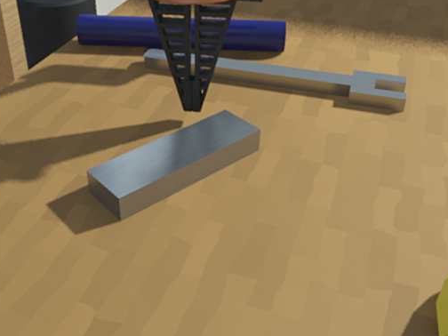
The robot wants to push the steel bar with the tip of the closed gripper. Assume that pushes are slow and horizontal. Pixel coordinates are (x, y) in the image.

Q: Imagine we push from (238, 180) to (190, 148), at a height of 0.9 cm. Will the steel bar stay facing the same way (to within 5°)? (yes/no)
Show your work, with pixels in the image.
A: In the image, it goes mostly left.
The center of mass is at (178, 159).
The push's line passes above the center of mass.
Pushing left, above the center of mass, turns it counterclockwise.
Answer: no
